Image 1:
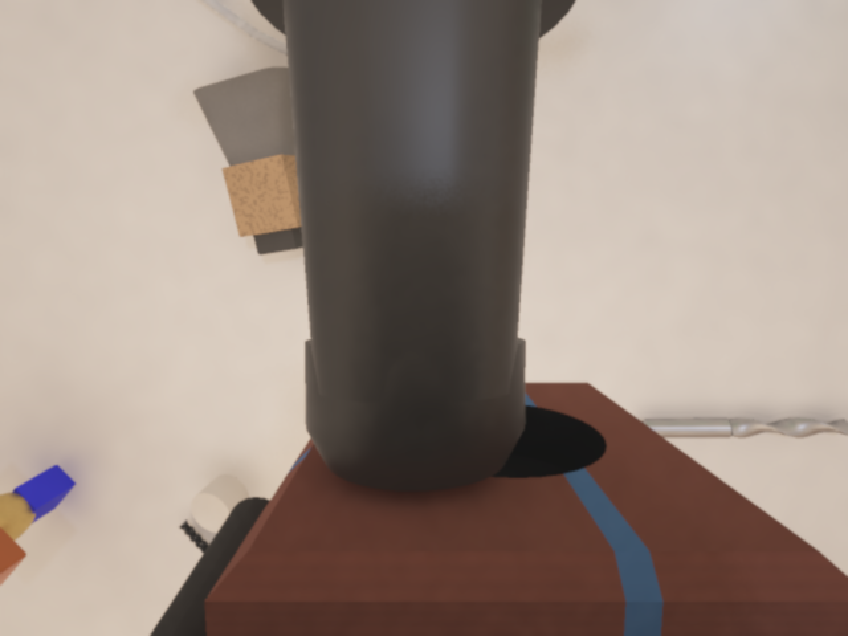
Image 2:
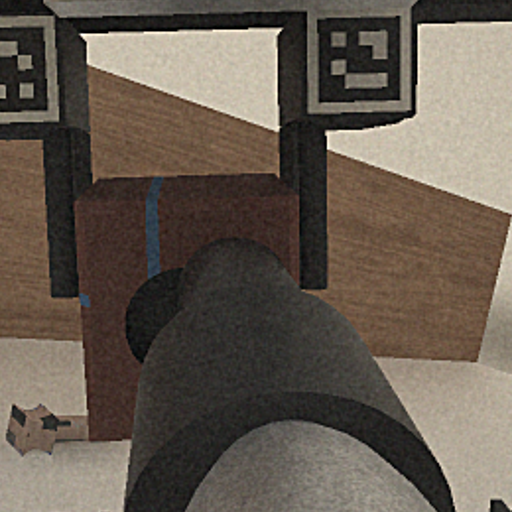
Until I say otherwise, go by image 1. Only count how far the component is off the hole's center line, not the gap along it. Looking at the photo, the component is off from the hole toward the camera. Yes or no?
Yes
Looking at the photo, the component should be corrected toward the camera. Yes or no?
No
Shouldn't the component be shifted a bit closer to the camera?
No
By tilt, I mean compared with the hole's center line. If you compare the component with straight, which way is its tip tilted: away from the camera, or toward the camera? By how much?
Toward the camera, 4 degrees
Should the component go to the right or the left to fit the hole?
It should go to the right.
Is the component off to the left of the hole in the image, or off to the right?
It's off to the left.
